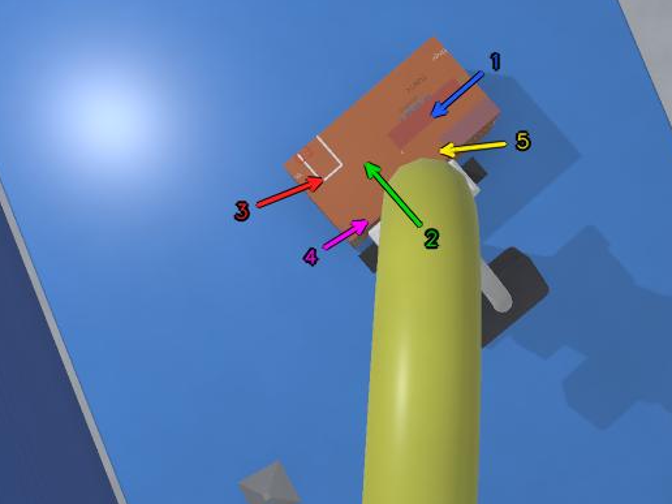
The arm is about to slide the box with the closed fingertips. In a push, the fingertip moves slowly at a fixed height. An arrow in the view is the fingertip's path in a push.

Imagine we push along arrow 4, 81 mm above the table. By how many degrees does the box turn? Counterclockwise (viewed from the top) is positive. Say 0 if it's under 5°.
8

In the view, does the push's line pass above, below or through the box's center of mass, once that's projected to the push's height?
Below it

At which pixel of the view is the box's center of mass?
(392, 147)

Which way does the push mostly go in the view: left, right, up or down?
right

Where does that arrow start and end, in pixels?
From (325, 247) to (364, 222)
